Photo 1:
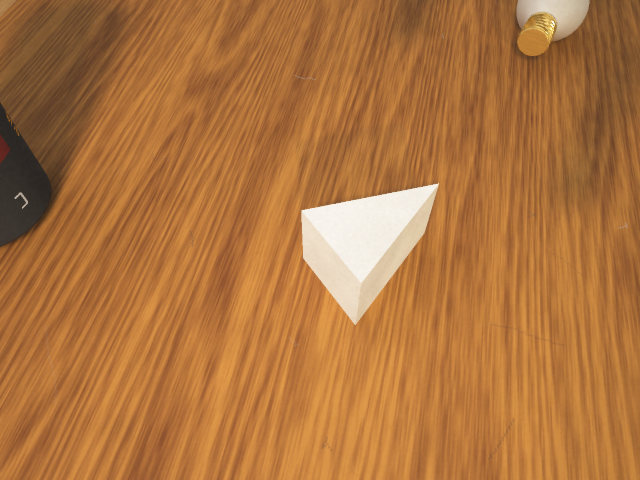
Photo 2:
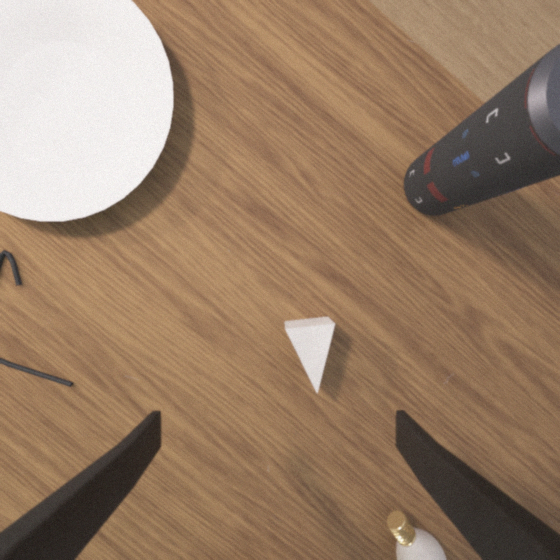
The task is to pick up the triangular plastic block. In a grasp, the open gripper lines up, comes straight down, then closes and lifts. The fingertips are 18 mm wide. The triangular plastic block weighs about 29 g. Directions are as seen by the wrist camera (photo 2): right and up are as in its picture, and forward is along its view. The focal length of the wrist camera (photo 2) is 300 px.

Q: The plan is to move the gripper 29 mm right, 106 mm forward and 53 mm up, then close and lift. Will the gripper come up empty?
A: Yes.

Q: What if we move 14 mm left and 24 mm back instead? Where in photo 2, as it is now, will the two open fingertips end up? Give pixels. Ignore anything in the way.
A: (101, 460) and (384, 459)

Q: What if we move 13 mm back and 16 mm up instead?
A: (149, 406) and (407, 406)

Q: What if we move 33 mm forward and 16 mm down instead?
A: (184, 428) and (373, 428)

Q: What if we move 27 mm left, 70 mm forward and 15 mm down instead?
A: (161, 401) and (318, 401)

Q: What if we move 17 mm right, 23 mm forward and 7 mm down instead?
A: (210, 421) and (411, 421)

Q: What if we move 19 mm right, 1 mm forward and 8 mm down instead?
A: (203, 445) and (435, 444)

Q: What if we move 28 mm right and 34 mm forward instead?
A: (232, 400) and (420, 399)
